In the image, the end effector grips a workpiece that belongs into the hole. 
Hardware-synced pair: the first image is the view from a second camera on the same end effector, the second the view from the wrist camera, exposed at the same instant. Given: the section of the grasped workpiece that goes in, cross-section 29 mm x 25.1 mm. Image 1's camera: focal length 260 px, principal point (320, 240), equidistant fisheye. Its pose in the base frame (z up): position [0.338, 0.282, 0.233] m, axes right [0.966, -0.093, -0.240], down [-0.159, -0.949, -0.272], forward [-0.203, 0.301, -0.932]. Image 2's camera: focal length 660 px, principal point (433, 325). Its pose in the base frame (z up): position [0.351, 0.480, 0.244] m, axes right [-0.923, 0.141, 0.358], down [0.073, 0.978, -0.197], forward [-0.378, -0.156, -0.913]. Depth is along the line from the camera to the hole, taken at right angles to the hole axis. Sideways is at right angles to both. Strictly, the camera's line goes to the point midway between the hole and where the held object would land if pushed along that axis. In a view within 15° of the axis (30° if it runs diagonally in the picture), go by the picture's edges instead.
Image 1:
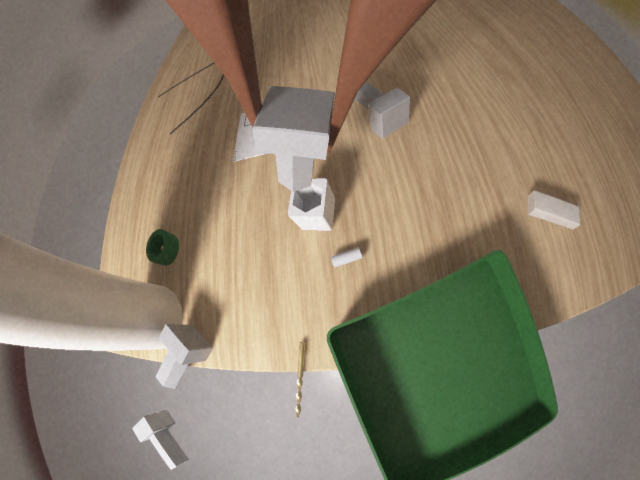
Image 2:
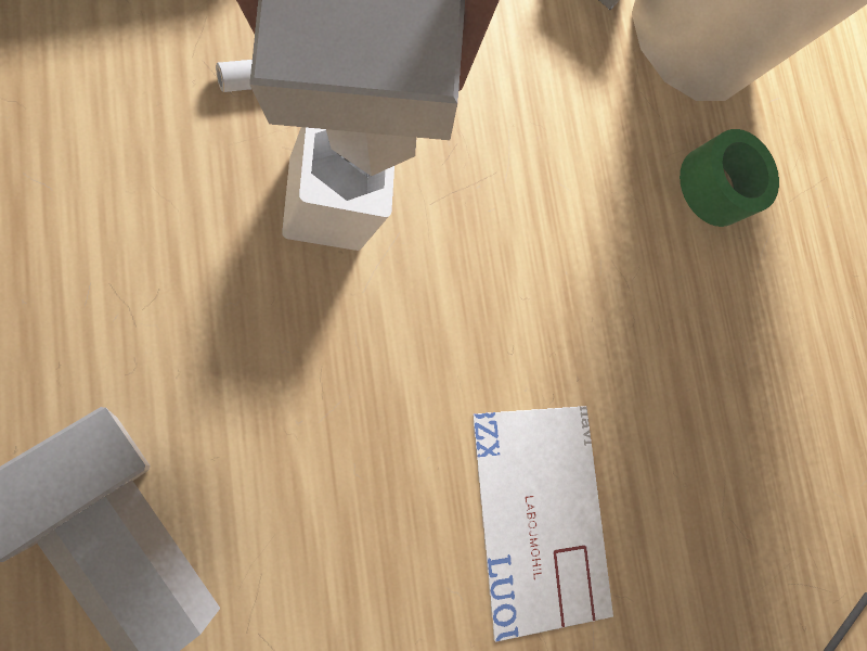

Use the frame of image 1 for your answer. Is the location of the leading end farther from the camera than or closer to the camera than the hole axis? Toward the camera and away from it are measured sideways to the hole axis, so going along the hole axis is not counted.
farther

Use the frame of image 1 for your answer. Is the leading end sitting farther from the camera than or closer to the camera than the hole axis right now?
farther

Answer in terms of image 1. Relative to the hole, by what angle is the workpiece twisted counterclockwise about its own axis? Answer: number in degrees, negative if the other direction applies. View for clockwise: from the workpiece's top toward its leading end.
0

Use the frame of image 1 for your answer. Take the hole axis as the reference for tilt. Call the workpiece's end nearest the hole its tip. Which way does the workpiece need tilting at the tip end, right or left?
Right
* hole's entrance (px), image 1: (307, 197)
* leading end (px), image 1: (296, 176)
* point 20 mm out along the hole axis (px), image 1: (300, 186)
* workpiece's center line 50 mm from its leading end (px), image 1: (296, 129)
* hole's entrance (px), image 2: (350, 161)
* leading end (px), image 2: (375, 129)
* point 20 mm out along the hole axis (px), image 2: (365, 134)
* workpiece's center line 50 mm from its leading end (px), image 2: (367, 42)
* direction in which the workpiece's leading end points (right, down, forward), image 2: [-0.05, 0.09, 0.99]
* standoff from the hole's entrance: 30 mm
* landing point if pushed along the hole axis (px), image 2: (350, 170)
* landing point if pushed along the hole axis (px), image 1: (307, 193)
